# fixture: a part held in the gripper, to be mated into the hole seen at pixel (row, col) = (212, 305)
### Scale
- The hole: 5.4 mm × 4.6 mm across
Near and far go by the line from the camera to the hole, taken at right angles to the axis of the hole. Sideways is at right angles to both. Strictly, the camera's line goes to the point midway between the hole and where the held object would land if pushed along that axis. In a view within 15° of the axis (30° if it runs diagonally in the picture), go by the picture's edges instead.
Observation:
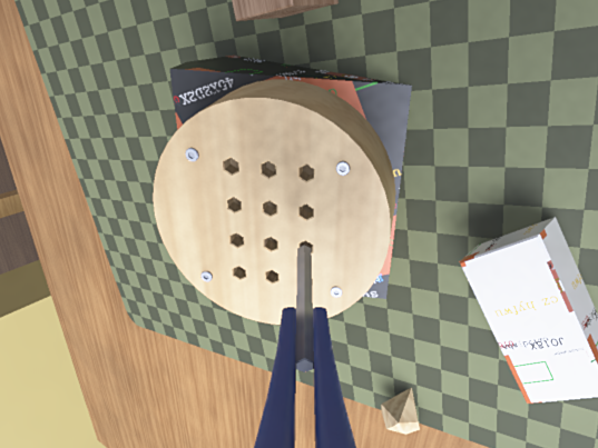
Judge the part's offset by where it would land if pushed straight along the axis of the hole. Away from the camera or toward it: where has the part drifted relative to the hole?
Away from it
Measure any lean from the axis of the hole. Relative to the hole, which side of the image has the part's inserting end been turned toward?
Left
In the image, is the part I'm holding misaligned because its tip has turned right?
No
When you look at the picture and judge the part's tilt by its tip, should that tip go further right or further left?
The tip should go further right.
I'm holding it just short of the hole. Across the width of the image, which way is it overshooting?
To the right.
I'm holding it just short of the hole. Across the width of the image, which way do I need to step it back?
To the left.
